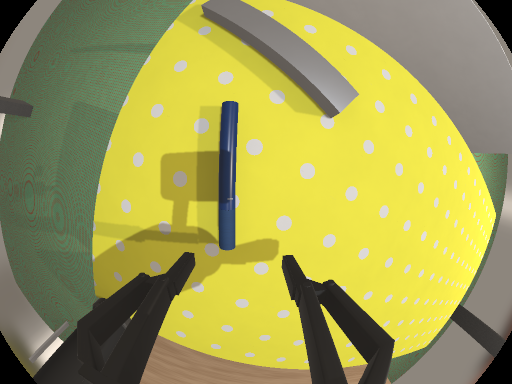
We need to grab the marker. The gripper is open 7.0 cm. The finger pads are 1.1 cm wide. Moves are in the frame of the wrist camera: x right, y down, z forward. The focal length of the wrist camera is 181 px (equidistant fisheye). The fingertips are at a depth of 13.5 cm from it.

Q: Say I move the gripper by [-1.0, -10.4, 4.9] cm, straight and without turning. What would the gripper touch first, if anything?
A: The table

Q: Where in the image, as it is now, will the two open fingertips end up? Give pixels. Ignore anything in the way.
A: [200, 145] and [265, 145]

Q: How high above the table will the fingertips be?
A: -1.5 cm
